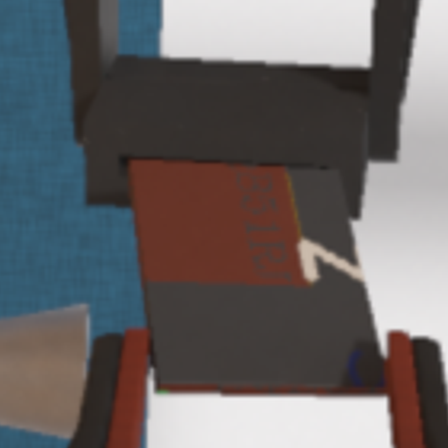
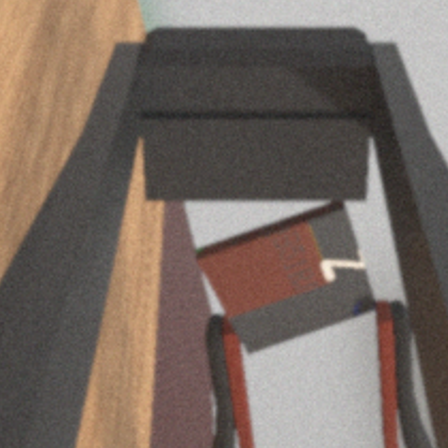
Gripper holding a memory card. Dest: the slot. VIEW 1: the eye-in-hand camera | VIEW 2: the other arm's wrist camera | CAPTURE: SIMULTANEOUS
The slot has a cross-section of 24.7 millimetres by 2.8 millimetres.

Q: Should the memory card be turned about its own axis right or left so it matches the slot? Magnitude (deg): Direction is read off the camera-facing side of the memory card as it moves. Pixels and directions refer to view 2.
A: 11° left
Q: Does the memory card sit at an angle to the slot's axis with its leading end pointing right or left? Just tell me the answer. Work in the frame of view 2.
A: Left
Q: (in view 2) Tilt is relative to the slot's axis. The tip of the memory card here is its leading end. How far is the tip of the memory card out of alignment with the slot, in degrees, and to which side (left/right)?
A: 14 degrees, left
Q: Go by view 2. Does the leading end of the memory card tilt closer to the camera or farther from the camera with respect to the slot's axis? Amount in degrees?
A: 20° closer
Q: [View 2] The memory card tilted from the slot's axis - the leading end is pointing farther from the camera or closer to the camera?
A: Closer
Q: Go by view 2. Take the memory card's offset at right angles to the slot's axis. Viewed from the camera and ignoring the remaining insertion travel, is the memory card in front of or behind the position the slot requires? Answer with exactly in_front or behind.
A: in_front
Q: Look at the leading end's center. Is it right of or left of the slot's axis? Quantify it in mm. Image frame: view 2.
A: 2.1 mm right
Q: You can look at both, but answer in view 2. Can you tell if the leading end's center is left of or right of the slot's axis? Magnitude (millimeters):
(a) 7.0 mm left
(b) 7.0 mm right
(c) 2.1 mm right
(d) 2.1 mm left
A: c
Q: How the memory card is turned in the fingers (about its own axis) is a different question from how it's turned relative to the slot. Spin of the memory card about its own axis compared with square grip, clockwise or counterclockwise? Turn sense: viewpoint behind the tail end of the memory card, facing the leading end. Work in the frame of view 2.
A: Clockwise
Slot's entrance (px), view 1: (222, 171)
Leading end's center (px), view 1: (234, 170)
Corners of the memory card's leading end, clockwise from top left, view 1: (130, 157), (338, 168), (334, 181), (127, 171)
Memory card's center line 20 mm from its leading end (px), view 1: (258, 302)
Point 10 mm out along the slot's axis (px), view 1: (211, 208)
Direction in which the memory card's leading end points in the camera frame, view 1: [-0.17, -0.65, 0.74]
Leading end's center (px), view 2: (269, 228)
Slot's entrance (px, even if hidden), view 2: (255, 180)
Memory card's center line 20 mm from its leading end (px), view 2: (297, 293)
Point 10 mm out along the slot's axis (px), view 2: (255, 234)
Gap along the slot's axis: 6.5 mm
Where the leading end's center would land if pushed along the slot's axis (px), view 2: (270, 192)
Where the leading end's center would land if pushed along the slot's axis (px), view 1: (240, 147)
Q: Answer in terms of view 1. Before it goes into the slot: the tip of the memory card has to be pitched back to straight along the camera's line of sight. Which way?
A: Away from the lens
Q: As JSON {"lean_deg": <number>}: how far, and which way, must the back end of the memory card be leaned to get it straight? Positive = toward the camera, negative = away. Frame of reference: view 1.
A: {"lean_deg": 16}
